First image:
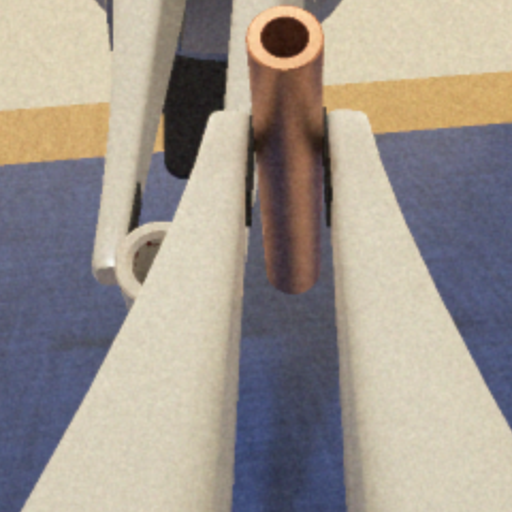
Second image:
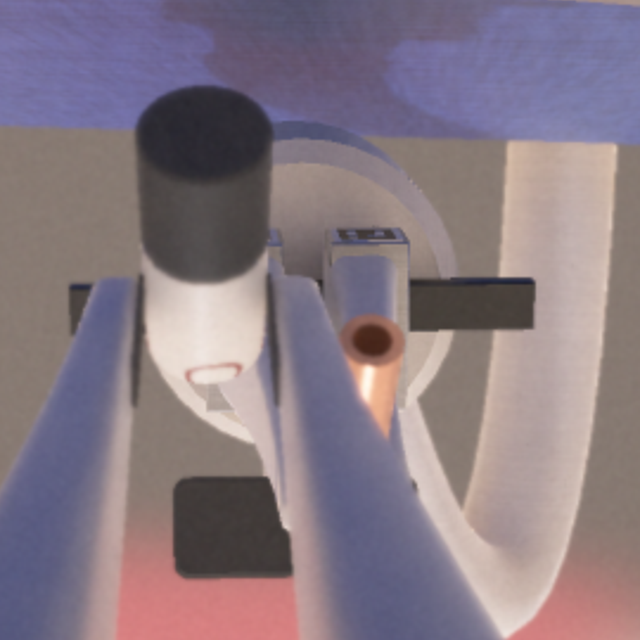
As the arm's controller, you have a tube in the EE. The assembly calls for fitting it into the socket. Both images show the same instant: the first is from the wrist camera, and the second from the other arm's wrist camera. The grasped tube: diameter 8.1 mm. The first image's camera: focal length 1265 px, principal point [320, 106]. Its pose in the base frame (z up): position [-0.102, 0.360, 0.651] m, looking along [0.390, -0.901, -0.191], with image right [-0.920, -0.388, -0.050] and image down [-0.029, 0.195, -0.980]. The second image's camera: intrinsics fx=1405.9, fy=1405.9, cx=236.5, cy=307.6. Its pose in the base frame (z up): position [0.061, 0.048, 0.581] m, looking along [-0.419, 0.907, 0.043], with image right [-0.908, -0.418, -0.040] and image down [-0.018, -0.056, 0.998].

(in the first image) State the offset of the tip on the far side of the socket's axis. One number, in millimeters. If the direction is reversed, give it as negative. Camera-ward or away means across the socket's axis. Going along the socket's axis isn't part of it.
-7
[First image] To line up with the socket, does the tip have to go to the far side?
yes
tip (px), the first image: [293, 268]
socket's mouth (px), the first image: [159, 261]
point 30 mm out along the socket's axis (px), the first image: [135, 177]
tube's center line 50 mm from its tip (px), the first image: [287, 105]
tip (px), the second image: [372, 340]
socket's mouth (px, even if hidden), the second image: [205, 337]
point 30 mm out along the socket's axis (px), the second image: [206, 467]
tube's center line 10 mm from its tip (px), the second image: [365, 385]
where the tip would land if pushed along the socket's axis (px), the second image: [376, 313]
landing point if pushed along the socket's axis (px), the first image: [293, 281]
